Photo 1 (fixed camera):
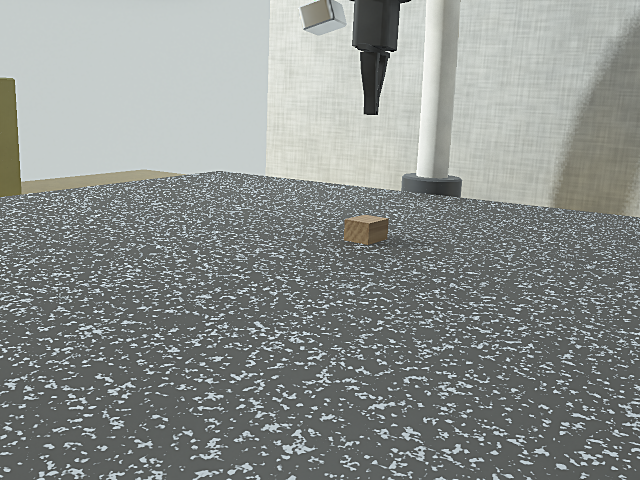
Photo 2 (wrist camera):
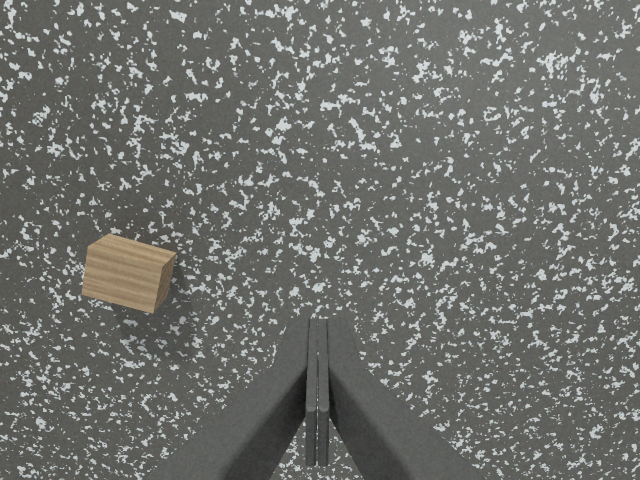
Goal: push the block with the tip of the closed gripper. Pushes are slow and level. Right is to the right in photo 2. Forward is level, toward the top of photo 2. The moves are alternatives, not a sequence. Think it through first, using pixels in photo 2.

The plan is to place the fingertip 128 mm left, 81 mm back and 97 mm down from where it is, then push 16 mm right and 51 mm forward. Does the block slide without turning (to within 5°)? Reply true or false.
Center of mass: [130, 272]
Path: [77, 371] to [90, 283]
Looking along the push, its line passes 17 mm left of the center of mass.
Pushing on the left turns it clockwise.
Answer: false

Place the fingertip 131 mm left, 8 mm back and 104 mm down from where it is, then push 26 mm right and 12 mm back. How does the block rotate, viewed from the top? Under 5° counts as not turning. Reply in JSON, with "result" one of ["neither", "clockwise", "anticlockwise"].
Center of mass: [130, 272]
Path: [49, 237] to [106, 259]
The line of the push goes through the center of mass.
That leaves almost no lever to turn it.
Answer: {"result": "neither"}

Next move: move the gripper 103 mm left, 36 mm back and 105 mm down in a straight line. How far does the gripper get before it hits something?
Path of the gripper's tip: [317, 340] to [117, 287]
Height above the table: 110 mm to 6 mm
After 132 mm, a finger hits the block at [131, 279].
Answer: About 132 mm

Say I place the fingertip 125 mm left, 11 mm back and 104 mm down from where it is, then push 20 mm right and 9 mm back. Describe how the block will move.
Center of mass: [130, 272]
Path: [63, 242] to [107, 260]
The line of the push goes through the center of mass.
That leaves almost no lever to turn it.
Answer: It slides along with almost no turn.
